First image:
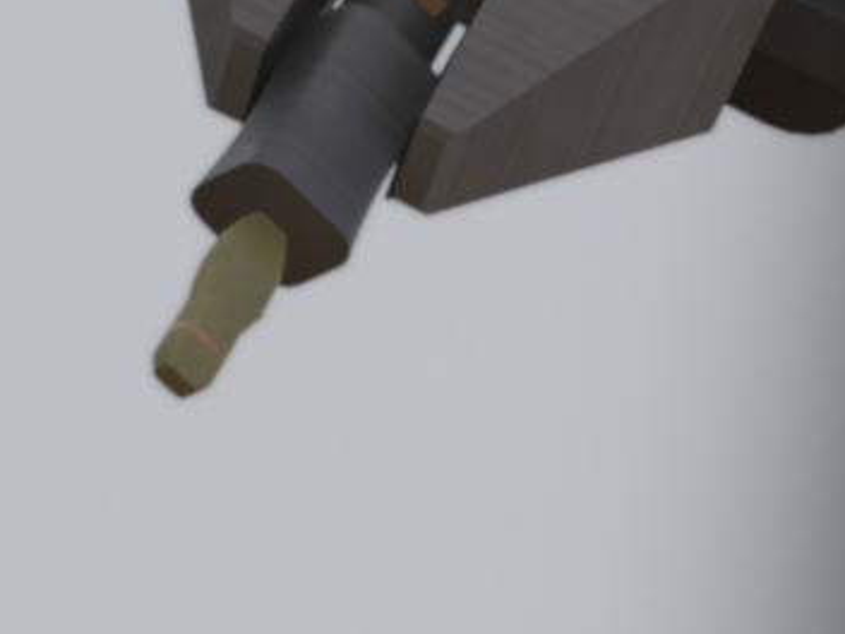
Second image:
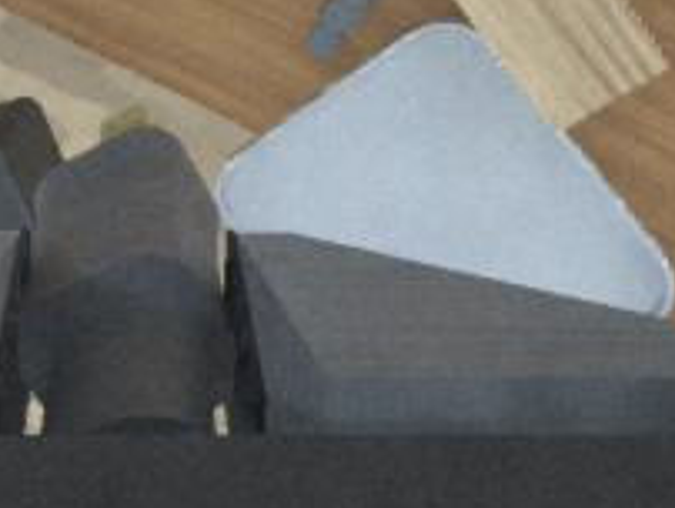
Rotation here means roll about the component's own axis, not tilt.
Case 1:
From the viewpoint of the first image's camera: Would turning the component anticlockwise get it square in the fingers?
Yes
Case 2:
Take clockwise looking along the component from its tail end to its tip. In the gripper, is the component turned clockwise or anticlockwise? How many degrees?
Anticlockwise, 30 degrees
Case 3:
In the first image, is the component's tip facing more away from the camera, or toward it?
Toward
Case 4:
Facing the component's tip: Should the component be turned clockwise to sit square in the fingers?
No
